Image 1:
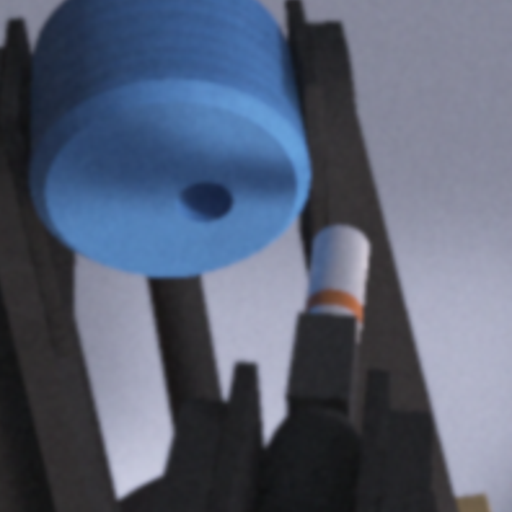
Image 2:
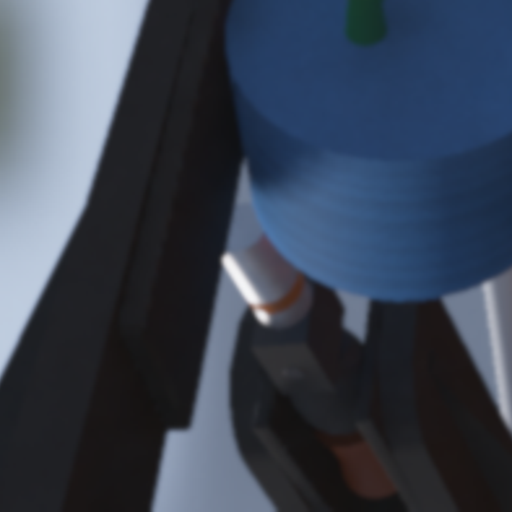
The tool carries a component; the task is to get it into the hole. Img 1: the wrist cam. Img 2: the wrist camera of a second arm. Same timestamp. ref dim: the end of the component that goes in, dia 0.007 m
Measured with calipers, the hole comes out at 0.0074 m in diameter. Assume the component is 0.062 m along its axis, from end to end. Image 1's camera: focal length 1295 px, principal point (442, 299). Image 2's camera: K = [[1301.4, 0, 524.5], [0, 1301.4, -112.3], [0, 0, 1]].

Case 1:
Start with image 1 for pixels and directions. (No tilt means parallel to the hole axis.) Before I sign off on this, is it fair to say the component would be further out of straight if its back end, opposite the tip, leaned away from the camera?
No
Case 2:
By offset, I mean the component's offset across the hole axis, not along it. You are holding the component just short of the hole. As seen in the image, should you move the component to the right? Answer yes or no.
No
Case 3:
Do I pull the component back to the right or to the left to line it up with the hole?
left
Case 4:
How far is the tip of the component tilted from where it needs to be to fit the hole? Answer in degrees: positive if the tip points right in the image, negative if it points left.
+13°
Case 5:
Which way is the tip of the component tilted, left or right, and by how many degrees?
Right, 13 degrees
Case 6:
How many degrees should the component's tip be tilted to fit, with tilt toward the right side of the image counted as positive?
-13°
